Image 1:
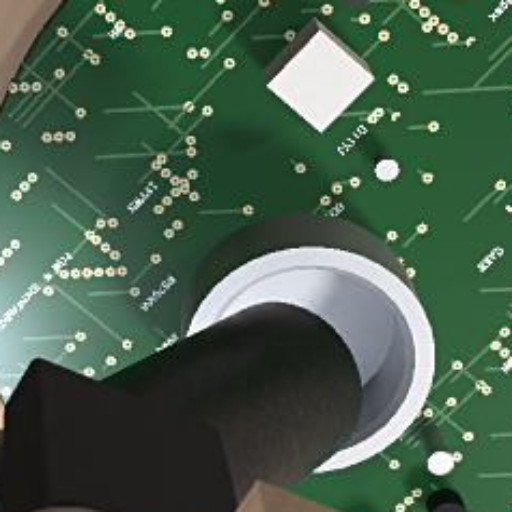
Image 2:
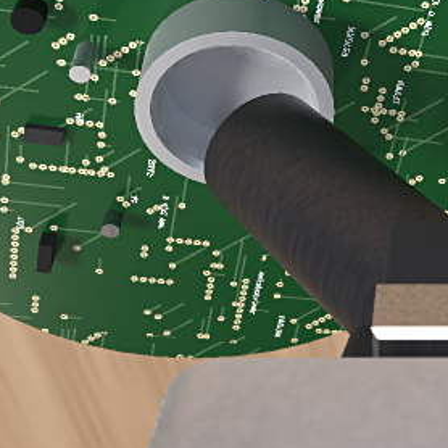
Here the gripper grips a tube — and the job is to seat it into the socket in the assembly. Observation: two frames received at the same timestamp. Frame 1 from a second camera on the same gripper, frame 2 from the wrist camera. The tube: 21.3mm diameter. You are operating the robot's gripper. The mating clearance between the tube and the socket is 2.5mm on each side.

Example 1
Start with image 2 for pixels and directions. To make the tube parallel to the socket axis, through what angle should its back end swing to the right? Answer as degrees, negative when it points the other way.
-30
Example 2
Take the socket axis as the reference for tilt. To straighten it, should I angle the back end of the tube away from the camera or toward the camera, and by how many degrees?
Away from the camera, 12 degrees
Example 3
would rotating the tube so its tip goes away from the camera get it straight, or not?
no
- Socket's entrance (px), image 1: (308, 362)
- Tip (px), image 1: (283, 384)
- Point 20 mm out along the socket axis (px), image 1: (326, 440)
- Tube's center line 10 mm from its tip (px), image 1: (248, 405)
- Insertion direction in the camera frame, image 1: [0.05, -0.31, 0.95]
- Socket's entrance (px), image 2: (235, 113)
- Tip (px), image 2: (263, 152)
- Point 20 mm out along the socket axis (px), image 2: (228, 191)
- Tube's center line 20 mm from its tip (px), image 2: (328, 209)
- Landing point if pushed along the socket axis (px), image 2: (265, 112)
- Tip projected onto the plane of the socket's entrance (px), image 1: (275, 345)
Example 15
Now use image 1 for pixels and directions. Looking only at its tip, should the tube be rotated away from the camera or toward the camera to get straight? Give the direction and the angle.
Toward the camera, 18°
